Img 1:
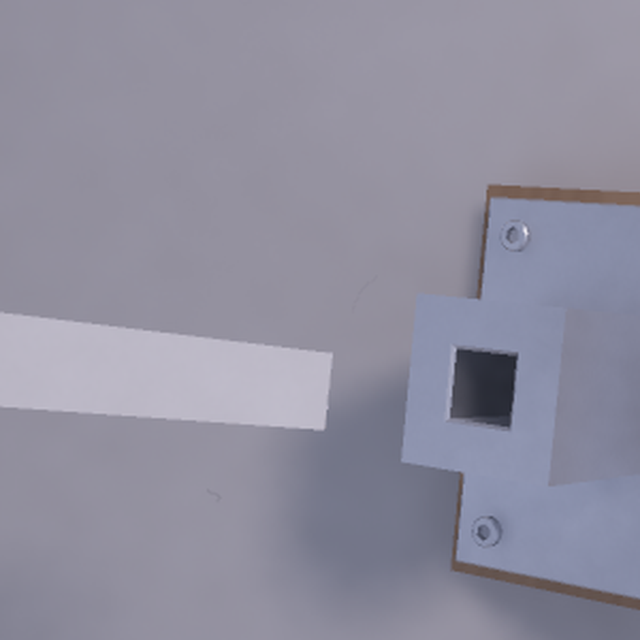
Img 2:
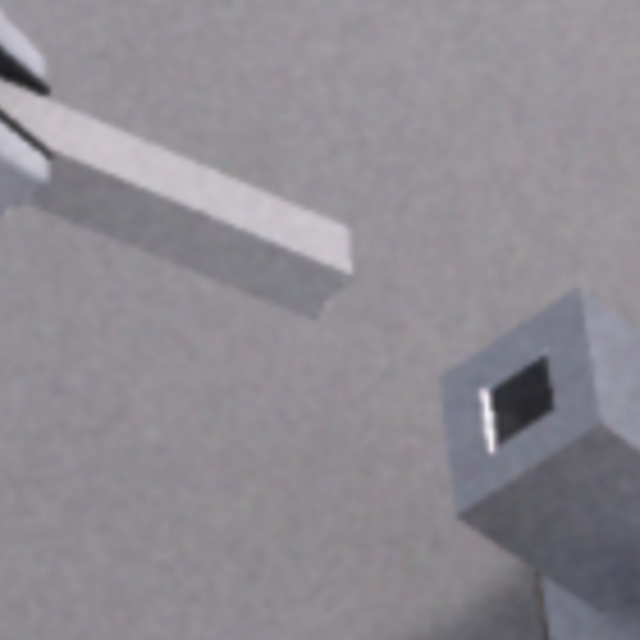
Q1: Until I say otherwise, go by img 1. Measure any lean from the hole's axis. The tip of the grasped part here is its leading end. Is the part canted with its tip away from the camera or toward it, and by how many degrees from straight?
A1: Tip toward the camera, 15°

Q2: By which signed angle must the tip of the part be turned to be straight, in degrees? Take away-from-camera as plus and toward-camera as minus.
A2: +15°

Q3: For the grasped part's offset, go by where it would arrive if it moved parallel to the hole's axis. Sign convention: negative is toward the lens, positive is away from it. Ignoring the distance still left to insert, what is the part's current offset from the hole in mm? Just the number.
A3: 0.8

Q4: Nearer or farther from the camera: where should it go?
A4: nearer

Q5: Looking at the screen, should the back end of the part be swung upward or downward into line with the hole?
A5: downward
